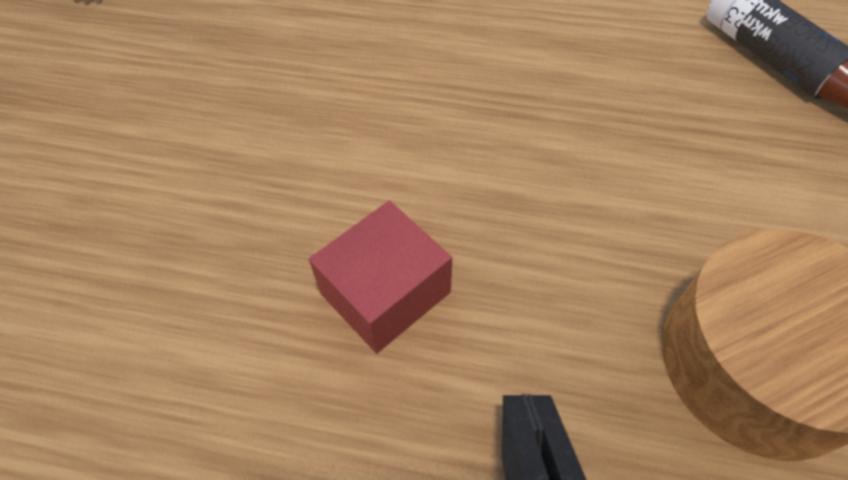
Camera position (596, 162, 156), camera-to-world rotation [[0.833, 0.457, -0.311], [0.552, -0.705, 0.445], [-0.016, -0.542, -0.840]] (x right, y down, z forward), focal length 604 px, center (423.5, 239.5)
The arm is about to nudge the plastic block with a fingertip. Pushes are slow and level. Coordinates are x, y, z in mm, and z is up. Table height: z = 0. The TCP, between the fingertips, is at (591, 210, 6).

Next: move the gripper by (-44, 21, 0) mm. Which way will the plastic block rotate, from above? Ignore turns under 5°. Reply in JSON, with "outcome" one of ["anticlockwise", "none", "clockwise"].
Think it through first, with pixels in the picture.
The push goes from (525, 425) to (423, 275).
In the picture, it goes mostly up.
The center of mass is at (383, 276). Projected to the push's height, it's at (384, 282).
The push's line passes right of the center of mass.
Pushing up, right of the center of mass, turns it counterclockwise.
Answer: {"outcome": "anticlockwise"}

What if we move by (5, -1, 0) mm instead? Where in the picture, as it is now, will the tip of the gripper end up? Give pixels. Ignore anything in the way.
(542, 439)

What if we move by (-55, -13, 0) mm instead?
(317, 349)
